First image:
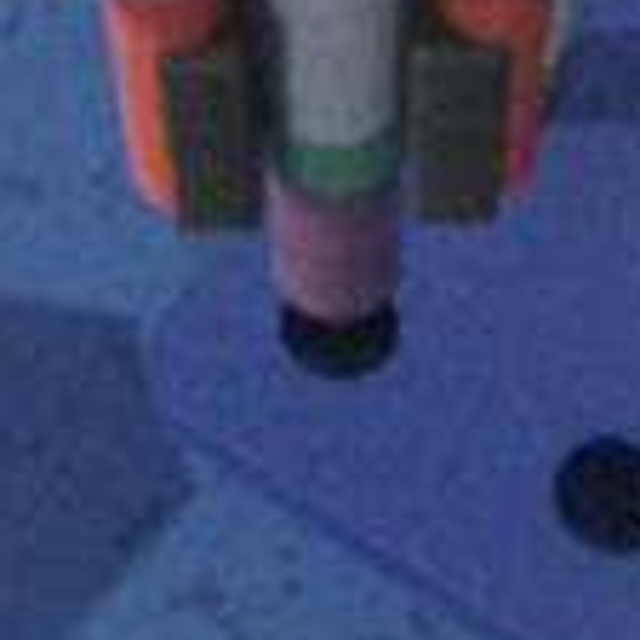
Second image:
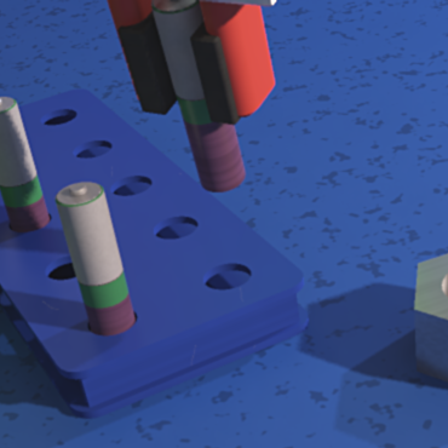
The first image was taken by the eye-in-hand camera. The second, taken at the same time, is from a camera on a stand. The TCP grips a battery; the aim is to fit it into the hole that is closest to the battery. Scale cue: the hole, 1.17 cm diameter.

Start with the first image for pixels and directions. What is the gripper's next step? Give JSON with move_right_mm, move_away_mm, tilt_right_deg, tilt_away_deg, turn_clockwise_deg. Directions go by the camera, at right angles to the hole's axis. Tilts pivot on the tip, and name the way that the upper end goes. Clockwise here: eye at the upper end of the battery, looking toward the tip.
{"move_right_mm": 0.5, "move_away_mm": 3.9, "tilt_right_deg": 3, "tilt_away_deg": -11, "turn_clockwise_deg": 0}
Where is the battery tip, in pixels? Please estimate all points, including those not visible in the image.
(339, 266)
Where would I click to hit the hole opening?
(340, 321)
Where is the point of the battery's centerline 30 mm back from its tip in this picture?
(332, 38)
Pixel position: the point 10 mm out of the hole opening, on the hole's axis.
(343, 283)
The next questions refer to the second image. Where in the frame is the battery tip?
(223, 178)
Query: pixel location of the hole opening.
(227, 276)
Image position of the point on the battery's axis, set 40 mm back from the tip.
(181, 16)
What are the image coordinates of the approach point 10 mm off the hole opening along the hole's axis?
(220, 239)
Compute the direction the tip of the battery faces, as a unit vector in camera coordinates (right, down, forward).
[0.17, 0.60, 0.78]
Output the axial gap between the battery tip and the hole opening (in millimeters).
24 mm
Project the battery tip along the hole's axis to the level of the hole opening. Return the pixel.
(237, 268)
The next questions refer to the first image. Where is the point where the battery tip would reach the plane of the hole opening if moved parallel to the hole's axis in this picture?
(332, 361)
